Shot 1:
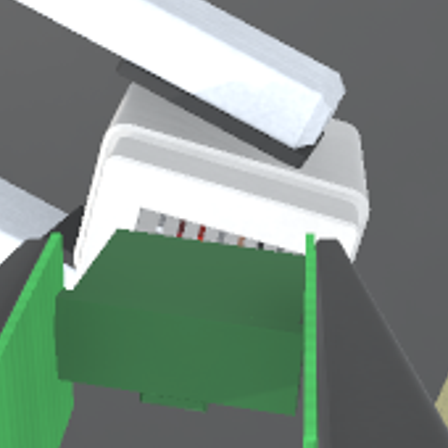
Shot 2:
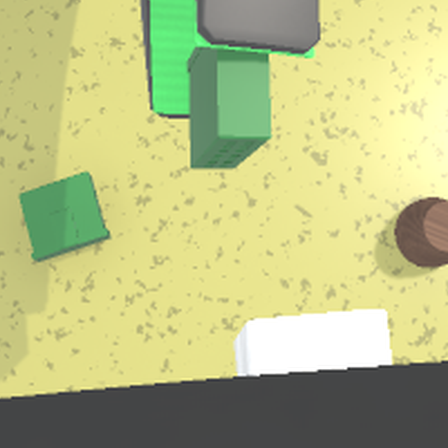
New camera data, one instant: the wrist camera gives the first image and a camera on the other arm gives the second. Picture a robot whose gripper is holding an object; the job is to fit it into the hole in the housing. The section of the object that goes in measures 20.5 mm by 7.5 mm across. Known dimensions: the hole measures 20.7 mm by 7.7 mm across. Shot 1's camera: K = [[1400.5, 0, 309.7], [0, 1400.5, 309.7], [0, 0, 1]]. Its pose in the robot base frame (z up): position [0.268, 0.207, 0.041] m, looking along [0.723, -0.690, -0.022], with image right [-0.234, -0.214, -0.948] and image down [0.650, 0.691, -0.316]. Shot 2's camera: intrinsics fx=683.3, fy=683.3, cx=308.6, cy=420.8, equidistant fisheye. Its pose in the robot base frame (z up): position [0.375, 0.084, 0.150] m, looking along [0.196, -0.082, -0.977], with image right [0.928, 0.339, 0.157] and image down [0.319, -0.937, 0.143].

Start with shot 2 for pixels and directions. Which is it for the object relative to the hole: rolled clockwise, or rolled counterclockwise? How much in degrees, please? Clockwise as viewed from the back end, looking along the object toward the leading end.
counterclockwise, 11 degrees
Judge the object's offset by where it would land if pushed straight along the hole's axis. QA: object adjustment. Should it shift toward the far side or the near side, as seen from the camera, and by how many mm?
Far side, 2 mm
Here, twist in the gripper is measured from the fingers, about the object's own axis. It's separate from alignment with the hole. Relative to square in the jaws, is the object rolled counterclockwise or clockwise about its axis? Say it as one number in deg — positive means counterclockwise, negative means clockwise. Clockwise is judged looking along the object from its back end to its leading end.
-6
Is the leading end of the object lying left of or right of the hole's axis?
left
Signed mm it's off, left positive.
8 mm
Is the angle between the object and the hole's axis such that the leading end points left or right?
left
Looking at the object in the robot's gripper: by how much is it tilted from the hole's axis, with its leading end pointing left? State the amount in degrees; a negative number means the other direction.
4
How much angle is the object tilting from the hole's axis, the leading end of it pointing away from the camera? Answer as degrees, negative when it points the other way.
6
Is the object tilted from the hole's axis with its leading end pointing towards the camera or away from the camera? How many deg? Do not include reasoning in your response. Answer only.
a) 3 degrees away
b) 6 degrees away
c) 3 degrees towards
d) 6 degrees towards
b
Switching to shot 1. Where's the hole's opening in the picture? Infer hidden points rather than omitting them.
(216, 260)
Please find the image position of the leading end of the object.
(216, 276)
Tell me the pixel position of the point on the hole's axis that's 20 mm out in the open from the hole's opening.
(205, 324)
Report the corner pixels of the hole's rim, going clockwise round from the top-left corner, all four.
(140, 207), (308, 255), (289, 312), (124, 265)
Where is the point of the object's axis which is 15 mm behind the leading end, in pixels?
(185, 337)
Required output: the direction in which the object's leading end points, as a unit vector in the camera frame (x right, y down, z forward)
[0.12, -0.39, 0.91]
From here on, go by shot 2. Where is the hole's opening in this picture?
(299, 325)
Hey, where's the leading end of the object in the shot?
(227, 155)
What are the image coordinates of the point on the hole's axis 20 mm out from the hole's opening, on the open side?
(286, 195)
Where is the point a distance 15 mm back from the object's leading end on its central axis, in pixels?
(225, 63)
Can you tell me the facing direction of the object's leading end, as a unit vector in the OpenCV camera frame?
[0.04, 0.99, 0.16]
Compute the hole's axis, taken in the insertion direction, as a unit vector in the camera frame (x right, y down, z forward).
[0.10, 0.99, 0.06]
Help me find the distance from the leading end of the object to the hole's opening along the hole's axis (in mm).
27 mm
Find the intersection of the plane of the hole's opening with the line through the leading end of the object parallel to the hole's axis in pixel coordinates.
(244, 330)
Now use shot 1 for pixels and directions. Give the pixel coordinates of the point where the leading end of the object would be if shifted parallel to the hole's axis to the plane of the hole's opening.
(229, 195)
